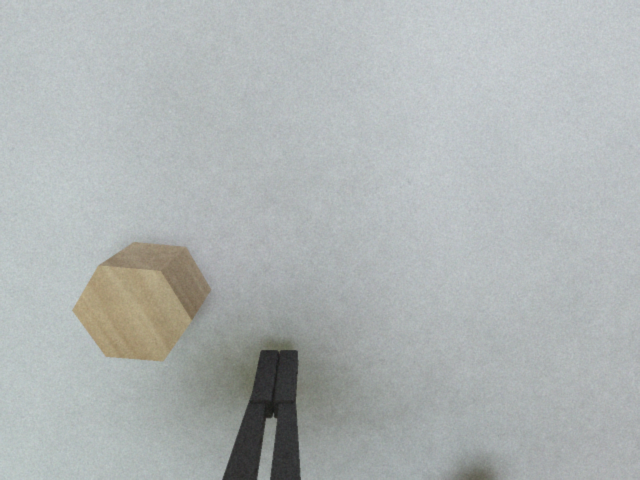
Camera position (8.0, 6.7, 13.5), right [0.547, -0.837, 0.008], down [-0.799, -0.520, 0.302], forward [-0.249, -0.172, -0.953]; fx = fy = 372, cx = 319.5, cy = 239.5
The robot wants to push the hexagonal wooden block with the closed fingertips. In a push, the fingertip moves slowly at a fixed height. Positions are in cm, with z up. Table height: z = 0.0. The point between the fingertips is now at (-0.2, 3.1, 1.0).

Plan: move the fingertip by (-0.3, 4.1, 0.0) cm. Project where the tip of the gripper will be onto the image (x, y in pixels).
(181, 312)

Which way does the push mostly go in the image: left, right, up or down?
left

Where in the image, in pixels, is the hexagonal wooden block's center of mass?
(148, 299)

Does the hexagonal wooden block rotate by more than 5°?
No.
